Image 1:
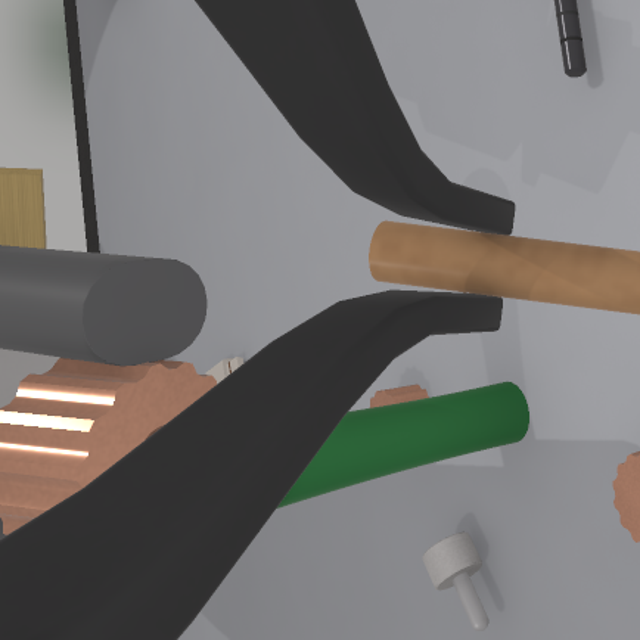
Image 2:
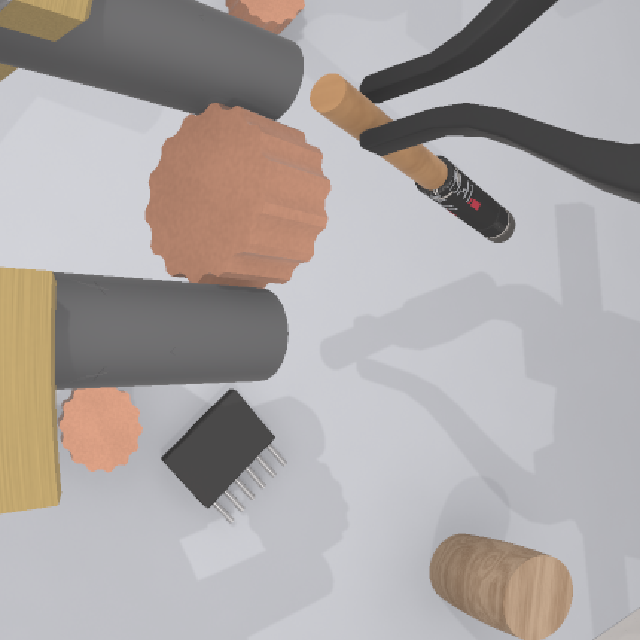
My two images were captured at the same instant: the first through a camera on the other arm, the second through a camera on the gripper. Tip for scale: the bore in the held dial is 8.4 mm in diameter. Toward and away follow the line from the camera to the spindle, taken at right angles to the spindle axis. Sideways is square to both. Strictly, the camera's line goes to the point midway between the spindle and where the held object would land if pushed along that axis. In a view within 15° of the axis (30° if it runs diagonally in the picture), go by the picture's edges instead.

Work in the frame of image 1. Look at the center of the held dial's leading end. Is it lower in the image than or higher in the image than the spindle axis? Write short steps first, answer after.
Leading end at [163, 456], spindle at [383, 251]
Gap along the axis ≈ 24.5 mm
Pushed straight on, it lands at [342, 483]
Its miss has a component of 236.3 px down in the image
Scale that way ≈ 7.8 px/mm
Offset = 236.3 / 7.8 = 30.3 mm
=> Lower
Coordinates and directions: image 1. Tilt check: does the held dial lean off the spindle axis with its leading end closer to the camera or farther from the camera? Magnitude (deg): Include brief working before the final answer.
Leading end at [163, 456]
10 mm back along its center line: [98, 449]
If it were straight, that would be at [92, 446]
The difference has a component of 6.6 px farther from the camera
At about 5.81 px/mm, that's 6.6 / 5.81 = 1.1 mm
Its back end leans asin(1.1 / 10) = 6° that way, so its leading end points closer to the camera
=> Closer, 6°
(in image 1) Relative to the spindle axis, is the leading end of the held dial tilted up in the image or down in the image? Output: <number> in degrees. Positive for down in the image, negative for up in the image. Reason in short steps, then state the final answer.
Leading end at [163, 456]
10 mm back along its center line: [98, 449]
If it were straight, that would be at [92, 446]
The difference has a component of 4.0 px down in the image
At about 7.91 px/mm, that's 4.0 / 7.91 = 0.5 mm
Its back end leans asin(0.5 / 10) = 3° that way, so its leading end points up in the image
=> -3
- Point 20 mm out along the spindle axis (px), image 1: [240, 233]
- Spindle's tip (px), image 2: [327, 92]
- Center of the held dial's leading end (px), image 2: [266, 207]
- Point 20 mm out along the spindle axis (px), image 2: [271, 49]
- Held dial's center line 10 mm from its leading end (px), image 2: [221, 196]
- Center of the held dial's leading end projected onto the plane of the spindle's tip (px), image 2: [343, 240]
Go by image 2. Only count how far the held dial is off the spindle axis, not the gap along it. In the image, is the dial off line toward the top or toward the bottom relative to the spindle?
Toward the bottom
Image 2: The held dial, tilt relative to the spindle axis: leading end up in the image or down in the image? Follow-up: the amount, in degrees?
Up, 7°
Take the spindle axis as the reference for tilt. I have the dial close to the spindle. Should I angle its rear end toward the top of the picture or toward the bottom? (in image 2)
Top
